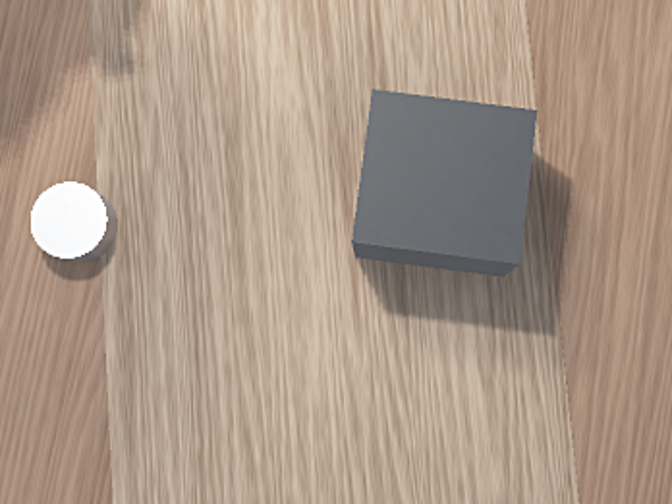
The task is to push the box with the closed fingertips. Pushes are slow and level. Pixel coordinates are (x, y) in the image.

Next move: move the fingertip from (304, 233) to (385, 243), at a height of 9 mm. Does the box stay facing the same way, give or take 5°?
No
